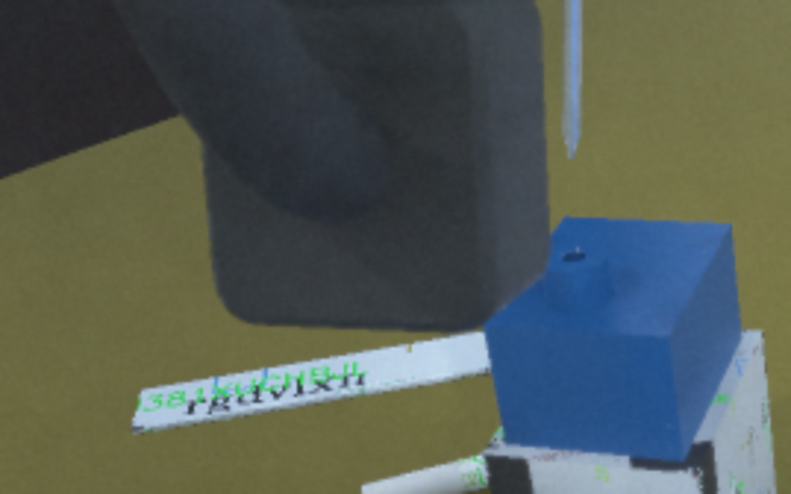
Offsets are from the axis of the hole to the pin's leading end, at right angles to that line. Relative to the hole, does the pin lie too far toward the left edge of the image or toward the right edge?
It lies too far toward the right edge.

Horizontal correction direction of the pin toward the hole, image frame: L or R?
L

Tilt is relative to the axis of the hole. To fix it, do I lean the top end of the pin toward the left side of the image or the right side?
Left side

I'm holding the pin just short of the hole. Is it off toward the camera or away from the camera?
It's off away from the camera.

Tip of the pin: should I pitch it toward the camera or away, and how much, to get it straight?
Toward, 6°

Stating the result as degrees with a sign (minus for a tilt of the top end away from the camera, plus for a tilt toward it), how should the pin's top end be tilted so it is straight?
-6°
